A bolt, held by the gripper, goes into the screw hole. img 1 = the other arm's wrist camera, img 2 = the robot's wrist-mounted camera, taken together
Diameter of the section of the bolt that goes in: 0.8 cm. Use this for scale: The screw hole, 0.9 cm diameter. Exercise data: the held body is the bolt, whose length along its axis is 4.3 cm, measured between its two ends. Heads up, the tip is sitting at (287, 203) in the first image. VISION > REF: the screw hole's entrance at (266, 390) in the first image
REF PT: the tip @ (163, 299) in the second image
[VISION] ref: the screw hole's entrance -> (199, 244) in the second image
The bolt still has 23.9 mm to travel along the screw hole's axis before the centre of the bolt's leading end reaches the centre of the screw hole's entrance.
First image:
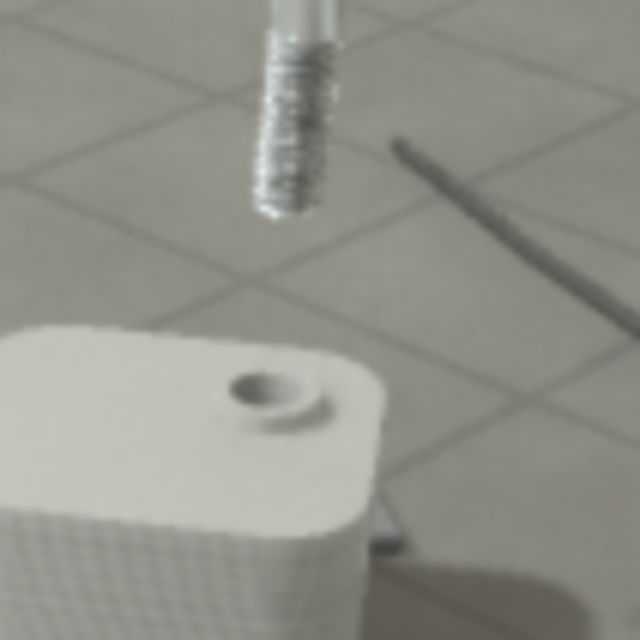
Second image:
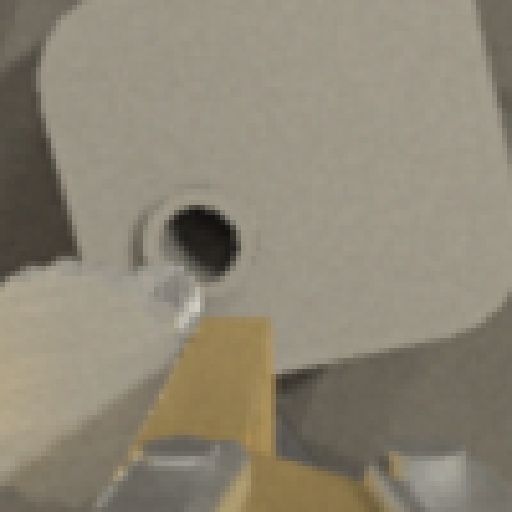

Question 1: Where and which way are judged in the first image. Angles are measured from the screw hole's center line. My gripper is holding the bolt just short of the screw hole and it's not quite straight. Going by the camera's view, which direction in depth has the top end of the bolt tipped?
Toward the camera
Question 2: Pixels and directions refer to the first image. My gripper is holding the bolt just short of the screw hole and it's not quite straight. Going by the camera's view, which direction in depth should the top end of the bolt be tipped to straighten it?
Away from the camera
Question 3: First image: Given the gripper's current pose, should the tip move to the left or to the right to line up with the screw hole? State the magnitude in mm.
left, 1 mm
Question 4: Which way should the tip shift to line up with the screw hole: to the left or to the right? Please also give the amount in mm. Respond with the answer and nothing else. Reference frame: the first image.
left, 1 mm
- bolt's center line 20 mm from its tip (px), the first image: (304, 42)
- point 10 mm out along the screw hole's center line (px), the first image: (272, 314)
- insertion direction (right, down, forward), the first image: [-0.01, 0.83, 0.55]
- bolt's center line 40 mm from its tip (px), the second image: (70, 381)
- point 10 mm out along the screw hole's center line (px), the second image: (187, 263)
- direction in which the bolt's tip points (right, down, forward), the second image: [0.04, -0.14, 0.99]
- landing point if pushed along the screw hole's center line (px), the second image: (195, 250)
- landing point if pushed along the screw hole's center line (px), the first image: (272, 388)
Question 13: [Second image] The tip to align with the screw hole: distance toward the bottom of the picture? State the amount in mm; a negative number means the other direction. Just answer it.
-1
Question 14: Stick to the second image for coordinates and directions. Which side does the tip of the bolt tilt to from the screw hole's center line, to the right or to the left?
right
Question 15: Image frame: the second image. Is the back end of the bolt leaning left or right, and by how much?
Left, 2°
